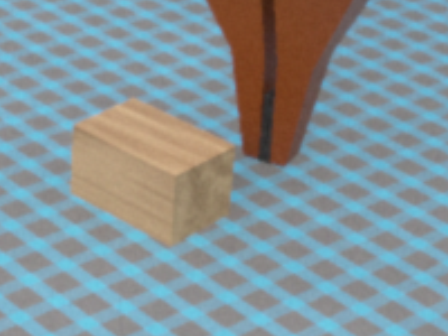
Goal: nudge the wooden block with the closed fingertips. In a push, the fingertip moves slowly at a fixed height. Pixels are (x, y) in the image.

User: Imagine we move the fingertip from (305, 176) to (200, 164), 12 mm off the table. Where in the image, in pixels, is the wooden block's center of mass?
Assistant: (151, 170)

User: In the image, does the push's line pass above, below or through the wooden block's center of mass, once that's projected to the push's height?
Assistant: Through it

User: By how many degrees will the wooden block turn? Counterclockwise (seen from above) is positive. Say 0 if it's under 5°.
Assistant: 0
